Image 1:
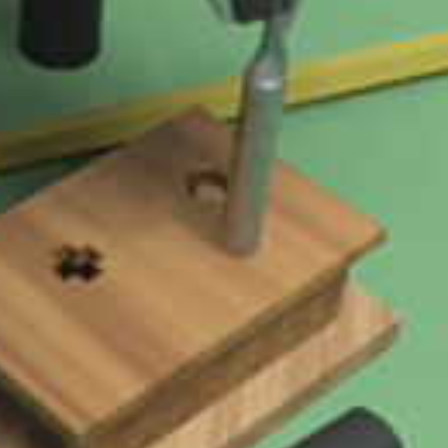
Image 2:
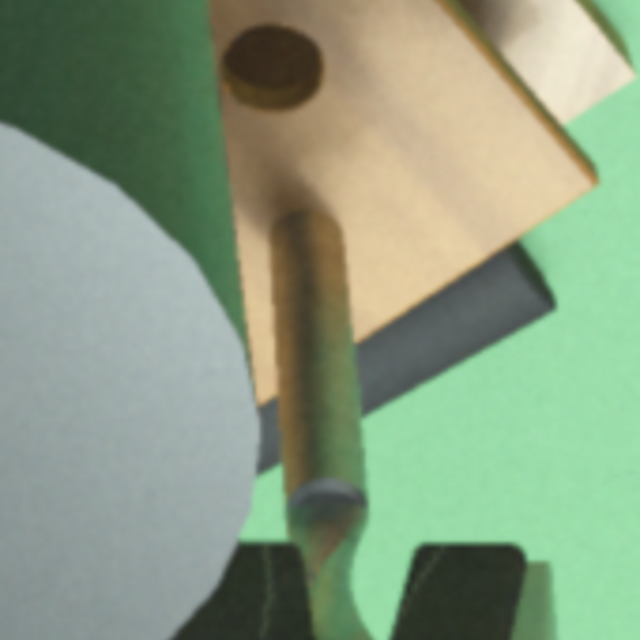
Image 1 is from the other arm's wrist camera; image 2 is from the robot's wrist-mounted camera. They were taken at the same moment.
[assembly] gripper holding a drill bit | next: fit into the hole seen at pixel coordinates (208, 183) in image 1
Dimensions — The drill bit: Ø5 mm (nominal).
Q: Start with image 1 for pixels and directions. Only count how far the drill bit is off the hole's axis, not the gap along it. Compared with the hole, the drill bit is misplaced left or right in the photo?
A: Right
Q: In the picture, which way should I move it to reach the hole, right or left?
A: left
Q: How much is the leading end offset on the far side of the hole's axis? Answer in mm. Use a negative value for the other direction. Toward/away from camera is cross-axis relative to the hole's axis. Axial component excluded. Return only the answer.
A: -11.6
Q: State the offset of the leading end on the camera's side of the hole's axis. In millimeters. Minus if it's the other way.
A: 11.6
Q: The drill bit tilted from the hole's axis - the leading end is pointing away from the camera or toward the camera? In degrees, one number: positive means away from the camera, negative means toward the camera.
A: 3
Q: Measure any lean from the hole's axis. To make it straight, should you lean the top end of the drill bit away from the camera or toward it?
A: away
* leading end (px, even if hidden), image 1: (239, 246)
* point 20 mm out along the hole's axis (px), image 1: (225, 60)
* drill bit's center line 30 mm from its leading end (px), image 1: (268, 62)
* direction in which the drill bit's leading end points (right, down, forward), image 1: [0.02, 0.72, 0.70]
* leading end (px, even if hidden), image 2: (306, 235)
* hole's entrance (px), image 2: (273, 69)
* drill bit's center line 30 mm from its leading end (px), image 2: (328, 529)
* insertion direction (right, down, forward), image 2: [-0.24, -0.62, 0.75]
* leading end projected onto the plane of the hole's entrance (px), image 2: (306, 233)
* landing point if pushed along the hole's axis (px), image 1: (238, 248)
